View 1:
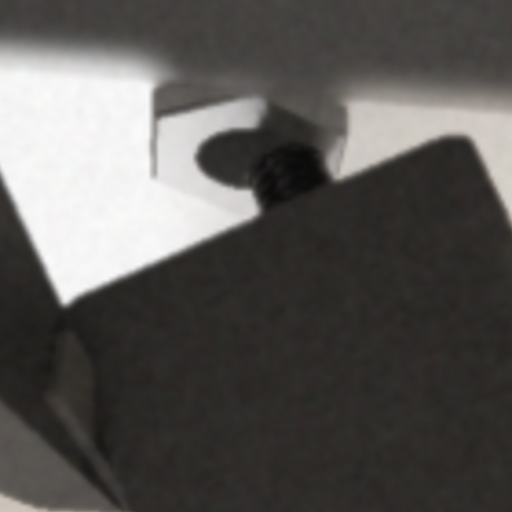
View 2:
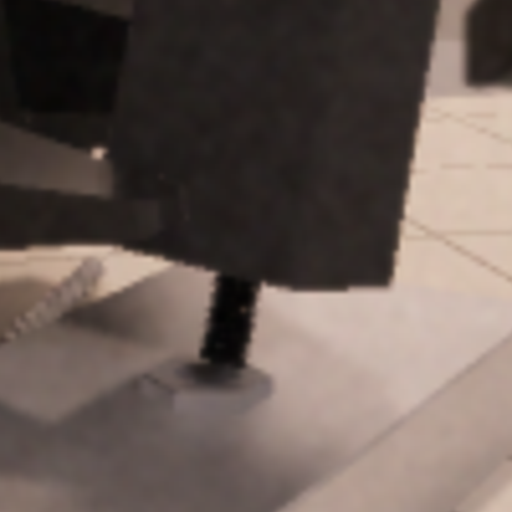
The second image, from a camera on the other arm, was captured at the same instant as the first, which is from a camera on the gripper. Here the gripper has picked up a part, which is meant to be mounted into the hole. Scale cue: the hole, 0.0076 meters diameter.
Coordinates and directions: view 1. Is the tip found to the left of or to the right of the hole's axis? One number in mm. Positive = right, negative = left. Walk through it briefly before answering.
Tip at [286, 167], hole at [249, 160]
Gap along the axis ≈ 0.8 mm
Pushed straight in, it lands at [285, 158]
Its miss has a component of 36.9 px right
Scale that way ≈ 14.33 px/mm
Offset = 36.9 / 14.33 = 2.6 mm
Final answer: 2.6

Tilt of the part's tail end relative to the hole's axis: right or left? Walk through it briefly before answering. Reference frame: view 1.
Tip at [286, 167]
20 mm back along its center line: [371, 412]
If it were straight, that would be at [304, 423]
The difference has a component of 68.4 px right
At about 14.94 px/mm, that's 68.4 / 14.94 = 4.6 mm
Its tail end leans asin(4.6 / 20) = 13° that way, so its tip points left
Final answer: Right
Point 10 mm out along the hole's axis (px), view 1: [256, 284]
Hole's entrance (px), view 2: [206, 373]
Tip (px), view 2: [222, 361]
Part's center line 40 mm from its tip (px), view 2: [286, 20]
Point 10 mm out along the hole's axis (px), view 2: [208, 289]
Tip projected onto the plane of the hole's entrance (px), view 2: [222, 368]

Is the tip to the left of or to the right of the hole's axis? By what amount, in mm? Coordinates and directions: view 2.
Right, 1.8 mm

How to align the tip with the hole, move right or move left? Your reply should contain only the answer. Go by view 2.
Left
